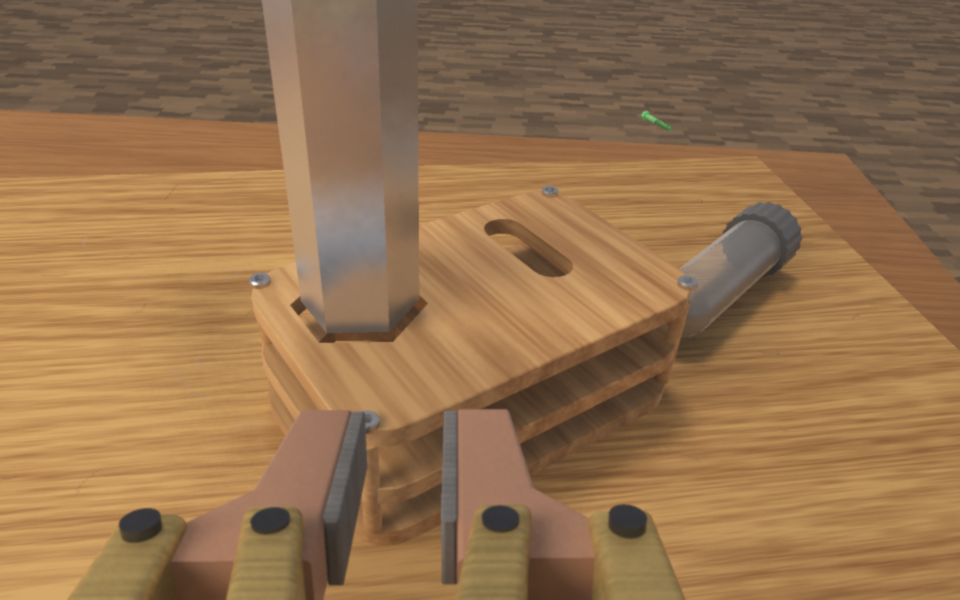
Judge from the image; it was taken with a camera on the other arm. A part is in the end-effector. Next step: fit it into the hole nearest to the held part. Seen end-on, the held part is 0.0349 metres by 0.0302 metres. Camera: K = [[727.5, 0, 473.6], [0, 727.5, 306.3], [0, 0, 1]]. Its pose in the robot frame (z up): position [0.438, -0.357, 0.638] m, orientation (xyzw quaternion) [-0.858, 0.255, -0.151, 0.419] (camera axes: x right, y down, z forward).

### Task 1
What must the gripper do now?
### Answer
It's lined up and straight, so slide it straight in.
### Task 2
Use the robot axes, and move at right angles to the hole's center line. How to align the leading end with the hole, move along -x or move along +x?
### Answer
-x
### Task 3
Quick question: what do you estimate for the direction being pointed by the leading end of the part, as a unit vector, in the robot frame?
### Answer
[0.01, 0.00, -1.00]
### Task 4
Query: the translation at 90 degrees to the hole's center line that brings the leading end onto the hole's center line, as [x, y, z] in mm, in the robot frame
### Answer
[-1.1, -1.4, 0.0]
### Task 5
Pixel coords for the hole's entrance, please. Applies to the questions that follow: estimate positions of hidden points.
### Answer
(359, 304)
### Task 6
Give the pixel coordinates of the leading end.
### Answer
(360, 300)
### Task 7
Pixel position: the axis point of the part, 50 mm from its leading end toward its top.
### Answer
(349, 143)
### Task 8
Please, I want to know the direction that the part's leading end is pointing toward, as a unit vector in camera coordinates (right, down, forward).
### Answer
[-0.04, 0.79, 0.61]
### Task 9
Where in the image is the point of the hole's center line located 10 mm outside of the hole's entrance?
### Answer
(357, 276)
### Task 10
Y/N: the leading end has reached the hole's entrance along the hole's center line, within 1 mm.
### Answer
yes
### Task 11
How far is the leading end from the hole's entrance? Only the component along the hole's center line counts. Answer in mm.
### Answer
0 mm
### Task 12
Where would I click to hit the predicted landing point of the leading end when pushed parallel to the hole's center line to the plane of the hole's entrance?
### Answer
(360, 300)
